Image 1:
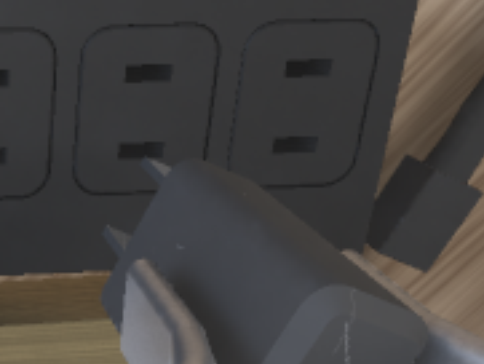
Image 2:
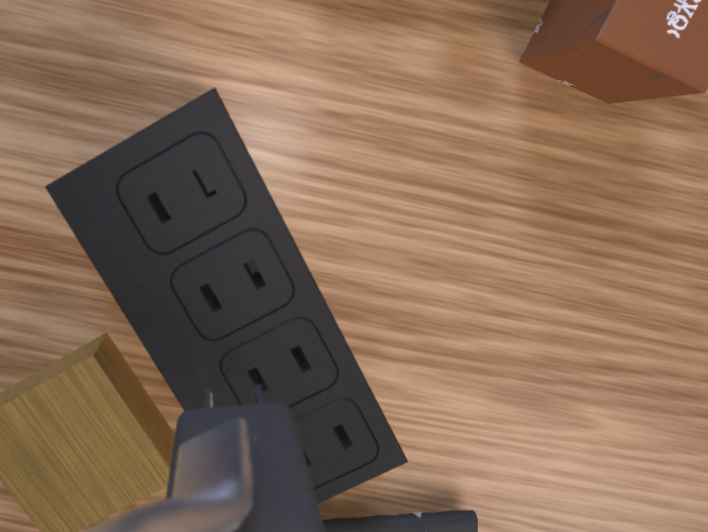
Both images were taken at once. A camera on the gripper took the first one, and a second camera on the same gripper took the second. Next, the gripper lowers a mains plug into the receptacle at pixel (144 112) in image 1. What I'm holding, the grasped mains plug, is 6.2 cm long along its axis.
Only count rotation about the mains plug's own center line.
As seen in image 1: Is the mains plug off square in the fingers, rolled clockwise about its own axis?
Yes

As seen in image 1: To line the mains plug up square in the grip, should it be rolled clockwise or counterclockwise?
Counterclockwise

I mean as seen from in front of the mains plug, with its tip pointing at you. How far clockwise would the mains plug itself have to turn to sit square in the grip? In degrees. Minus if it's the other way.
+24

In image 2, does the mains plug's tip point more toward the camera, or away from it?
Away
